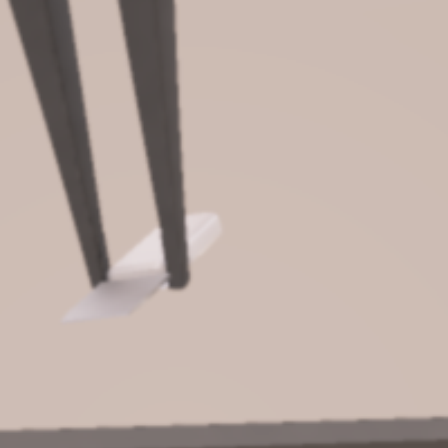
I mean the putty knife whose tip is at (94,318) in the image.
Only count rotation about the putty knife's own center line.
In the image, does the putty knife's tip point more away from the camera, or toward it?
toward
